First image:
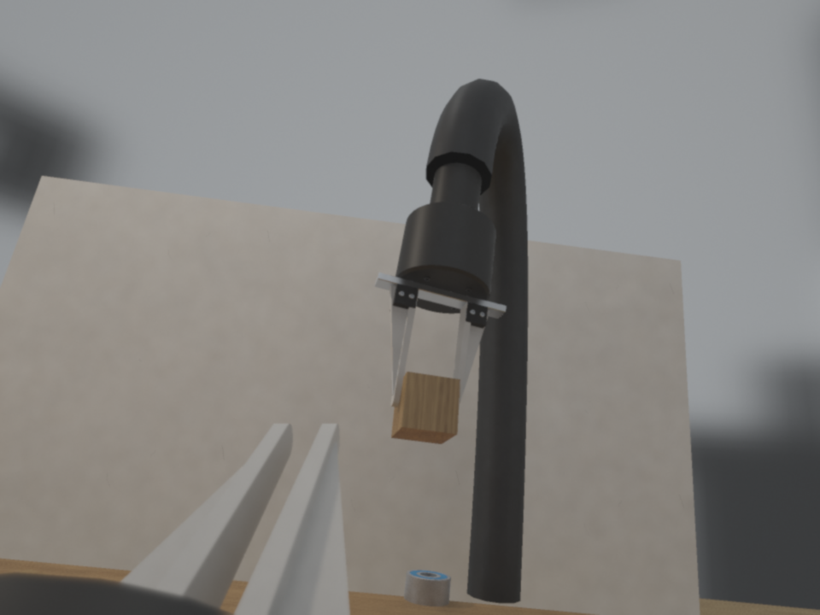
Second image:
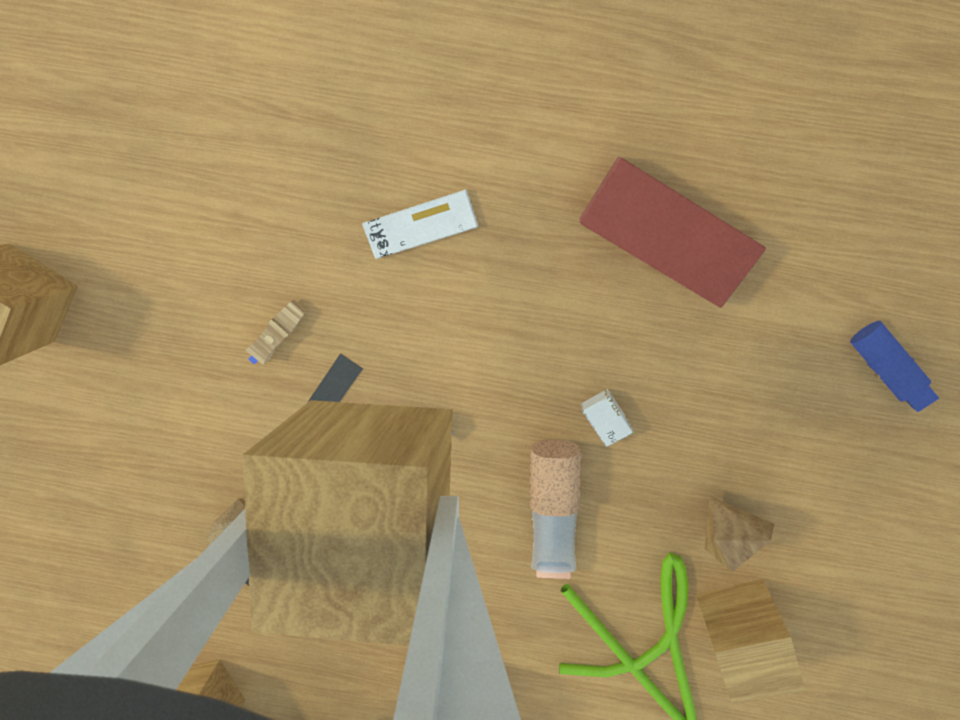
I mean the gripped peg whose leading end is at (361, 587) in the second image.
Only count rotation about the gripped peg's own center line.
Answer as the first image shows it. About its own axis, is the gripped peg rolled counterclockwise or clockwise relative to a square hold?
counterclockwise
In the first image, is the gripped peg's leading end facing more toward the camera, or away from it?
toward
